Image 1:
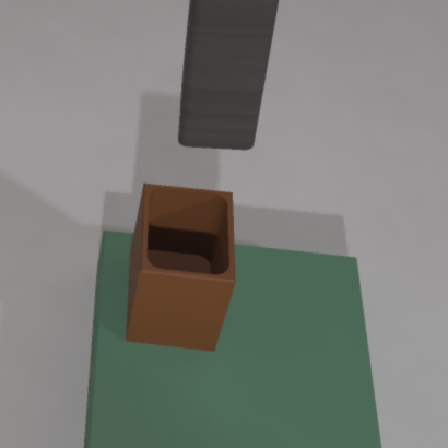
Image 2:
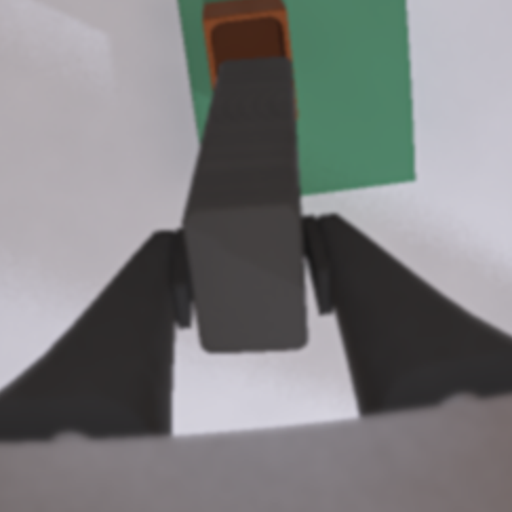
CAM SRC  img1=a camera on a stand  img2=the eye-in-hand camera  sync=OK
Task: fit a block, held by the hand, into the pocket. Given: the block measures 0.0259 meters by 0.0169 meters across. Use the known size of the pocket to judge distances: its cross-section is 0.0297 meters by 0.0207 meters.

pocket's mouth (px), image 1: (188, 229)
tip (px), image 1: (216, 111)
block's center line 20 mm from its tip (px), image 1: (225, 42)
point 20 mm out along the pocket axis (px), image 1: (202, 173)
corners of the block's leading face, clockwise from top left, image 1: (184, 74), (252, 77), (252, 150), (179, 146)
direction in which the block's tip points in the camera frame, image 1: [0.09, 0.62, 0.78]
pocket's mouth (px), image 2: (251, 70)
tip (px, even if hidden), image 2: (259, 110)
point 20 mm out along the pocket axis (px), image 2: (255, 88)
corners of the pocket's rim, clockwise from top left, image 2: (208, 23), (282, 14), (293, 114), (222, 123)
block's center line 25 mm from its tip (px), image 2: (256, 154)
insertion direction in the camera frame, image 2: [-0.03, -0.38, 0.92]
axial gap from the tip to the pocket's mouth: 40 mm
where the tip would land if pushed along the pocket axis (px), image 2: (251, 69)
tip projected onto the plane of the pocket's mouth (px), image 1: (187, 229)
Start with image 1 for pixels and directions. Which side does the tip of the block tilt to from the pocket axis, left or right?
right
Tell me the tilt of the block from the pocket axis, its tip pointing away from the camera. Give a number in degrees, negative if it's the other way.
4
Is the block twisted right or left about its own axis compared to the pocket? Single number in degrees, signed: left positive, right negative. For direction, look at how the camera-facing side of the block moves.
2
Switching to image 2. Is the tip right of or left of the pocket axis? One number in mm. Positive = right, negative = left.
0
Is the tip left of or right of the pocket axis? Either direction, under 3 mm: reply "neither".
neither
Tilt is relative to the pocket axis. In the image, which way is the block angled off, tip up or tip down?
Tip up
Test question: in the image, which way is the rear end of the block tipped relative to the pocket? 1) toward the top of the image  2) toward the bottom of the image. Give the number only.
2
